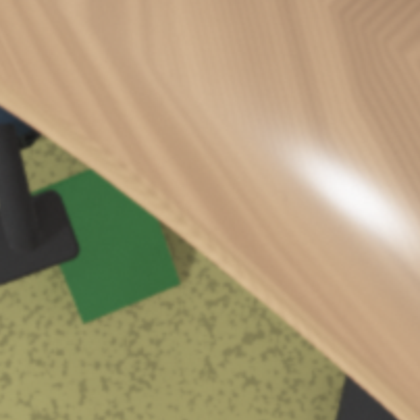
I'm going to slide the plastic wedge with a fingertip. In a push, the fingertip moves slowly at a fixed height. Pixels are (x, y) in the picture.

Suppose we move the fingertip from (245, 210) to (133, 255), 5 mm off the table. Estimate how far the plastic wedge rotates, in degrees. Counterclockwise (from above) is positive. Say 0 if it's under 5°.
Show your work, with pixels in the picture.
In the picture, it goes mostly left.
The center of mass is at (100, 225). Projected to the push's height, it's at (101, 229).
The push's line passes below the center of mass.
Pushing left, below the center of mass, turns it clockwise.
Answer: -23
